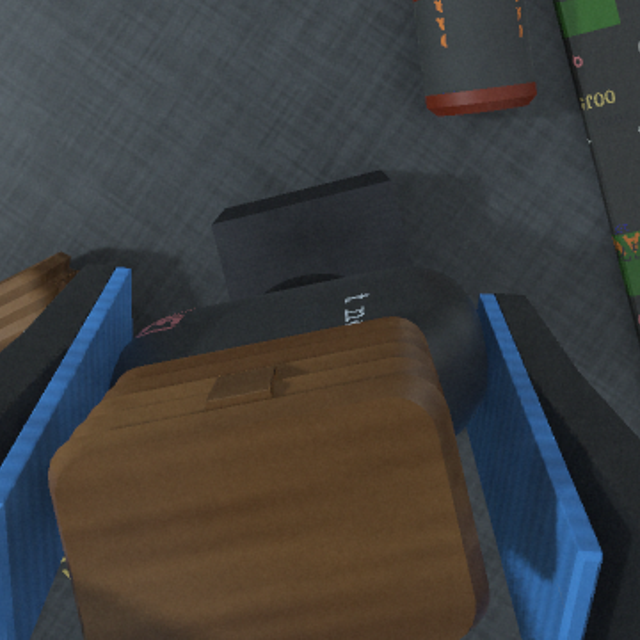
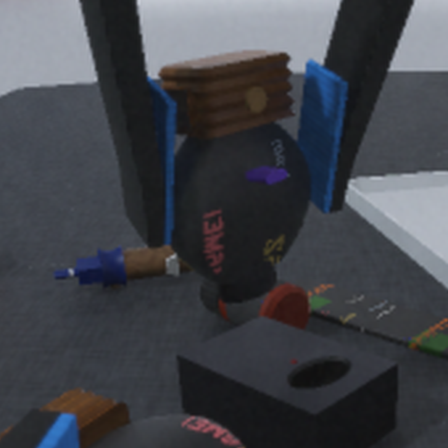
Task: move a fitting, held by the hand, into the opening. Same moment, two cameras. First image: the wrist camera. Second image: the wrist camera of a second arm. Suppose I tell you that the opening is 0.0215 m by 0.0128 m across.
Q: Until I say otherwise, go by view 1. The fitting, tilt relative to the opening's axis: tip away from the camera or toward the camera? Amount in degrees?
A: Away, 1 degree
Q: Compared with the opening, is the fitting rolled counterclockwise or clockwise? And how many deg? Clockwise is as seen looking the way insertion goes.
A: Clockwise, 1 degree
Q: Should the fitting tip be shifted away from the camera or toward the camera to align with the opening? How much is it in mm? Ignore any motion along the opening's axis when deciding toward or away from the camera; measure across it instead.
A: Away, 25 mm
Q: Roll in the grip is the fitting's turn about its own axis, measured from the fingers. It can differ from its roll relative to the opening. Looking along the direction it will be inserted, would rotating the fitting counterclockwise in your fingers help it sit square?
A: No
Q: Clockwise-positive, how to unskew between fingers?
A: +17°
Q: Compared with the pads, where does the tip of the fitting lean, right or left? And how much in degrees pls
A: Right, 3 degrees
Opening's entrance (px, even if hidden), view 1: (351, 399)
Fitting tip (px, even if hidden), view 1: (310, 308)
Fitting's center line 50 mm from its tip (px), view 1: (283, 437)
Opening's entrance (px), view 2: (319, 372)
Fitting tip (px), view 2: (248, 291)
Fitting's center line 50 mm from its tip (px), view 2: (231, 127)
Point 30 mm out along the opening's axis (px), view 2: (317, 276)
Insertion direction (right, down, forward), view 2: [0.02, 0.94, 0.34]
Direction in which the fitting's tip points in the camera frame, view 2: [0.07, 0.93, 0.37]
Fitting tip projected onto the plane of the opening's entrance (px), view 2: (251, 350)
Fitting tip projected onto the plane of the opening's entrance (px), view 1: (310, 280)
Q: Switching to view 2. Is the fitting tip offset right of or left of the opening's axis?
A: Left
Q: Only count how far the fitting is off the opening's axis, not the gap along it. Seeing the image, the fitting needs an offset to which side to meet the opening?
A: The right
